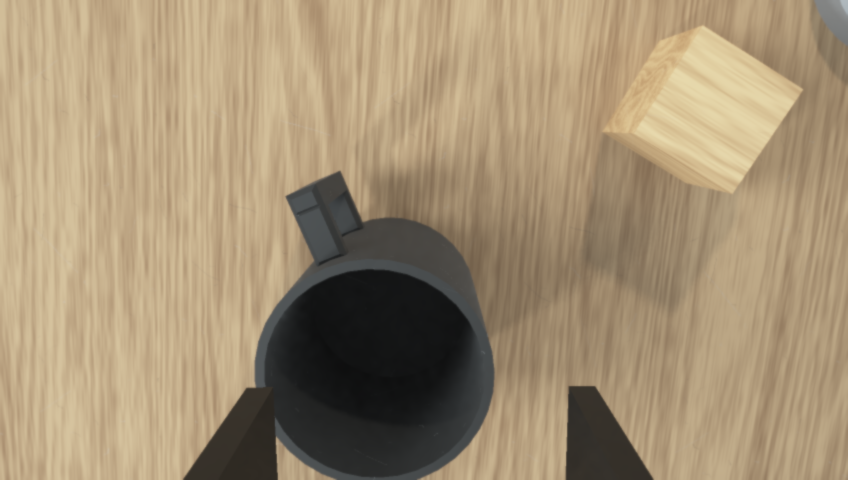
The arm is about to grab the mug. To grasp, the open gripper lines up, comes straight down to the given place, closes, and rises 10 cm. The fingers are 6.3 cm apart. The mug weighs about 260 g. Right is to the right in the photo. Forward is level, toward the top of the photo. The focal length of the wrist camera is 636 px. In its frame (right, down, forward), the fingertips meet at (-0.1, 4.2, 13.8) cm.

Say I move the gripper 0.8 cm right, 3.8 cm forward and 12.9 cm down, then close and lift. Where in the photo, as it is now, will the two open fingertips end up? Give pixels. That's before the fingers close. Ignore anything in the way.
(366, 195) and (522, 194)

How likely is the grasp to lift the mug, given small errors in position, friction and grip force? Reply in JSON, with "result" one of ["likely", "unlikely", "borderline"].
{"result": "unlikely"}

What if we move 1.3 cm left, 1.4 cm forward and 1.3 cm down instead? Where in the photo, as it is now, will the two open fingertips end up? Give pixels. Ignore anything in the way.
(233, 353) and (502, 351)

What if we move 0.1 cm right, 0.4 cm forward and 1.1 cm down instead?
(289, 396) and (559, 395)

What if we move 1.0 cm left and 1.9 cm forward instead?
(223, 350) and (521, 348)
